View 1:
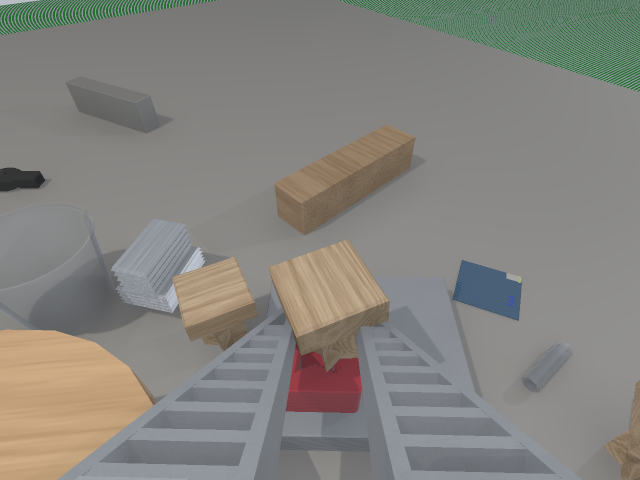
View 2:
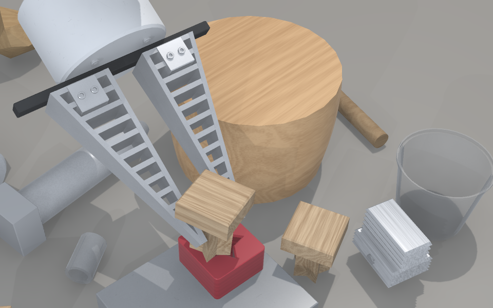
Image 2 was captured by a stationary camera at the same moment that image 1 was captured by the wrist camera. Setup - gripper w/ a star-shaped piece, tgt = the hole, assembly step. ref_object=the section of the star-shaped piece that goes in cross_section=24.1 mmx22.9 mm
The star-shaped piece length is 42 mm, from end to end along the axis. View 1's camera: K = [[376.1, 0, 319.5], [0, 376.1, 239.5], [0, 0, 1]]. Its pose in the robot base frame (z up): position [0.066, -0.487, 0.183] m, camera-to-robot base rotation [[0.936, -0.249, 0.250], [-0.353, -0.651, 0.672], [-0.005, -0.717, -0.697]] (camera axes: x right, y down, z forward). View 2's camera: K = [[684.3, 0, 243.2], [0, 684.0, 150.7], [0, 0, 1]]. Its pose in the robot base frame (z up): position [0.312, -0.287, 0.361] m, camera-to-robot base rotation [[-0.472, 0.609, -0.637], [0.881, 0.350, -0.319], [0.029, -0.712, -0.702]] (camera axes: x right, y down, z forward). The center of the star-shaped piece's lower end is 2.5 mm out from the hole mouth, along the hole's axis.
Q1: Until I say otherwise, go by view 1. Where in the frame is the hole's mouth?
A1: [316, 346]
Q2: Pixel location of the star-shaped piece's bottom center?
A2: [333, 344]
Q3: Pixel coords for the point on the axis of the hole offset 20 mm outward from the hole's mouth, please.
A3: [315, 319]
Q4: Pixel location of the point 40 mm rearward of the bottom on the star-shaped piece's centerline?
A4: [325, 284]
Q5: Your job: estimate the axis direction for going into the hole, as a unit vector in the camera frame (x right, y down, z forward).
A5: [0.00, 0.72, 0.70]
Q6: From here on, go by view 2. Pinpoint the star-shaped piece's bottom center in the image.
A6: [211, 246]
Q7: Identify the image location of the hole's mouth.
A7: [221, 242]
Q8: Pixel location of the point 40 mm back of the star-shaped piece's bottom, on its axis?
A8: [216, 197]
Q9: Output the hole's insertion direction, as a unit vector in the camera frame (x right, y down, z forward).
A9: [-0.03, 0.71, 0.70]
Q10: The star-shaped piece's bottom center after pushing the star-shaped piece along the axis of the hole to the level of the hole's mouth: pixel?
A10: [211, 248]
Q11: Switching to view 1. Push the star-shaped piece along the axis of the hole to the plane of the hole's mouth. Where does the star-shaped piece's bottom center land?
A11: [333, 347]
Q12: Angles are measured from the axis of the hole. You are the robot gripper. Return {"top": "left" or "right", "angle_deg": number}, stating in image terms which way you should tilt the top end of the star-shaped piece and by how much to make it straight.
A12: {"top": "right", "angle_deg": 5}
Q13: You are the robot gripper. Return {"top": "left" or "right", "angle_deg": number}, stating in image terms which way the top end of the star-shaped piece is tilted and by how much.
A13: {"top": "left", "angle_deg": 5}
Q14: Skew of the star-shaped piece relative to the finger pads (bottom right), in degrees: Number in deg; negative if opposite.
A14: +5
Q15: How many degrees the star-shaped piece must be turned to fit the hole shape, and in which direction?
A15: 23° clockwise
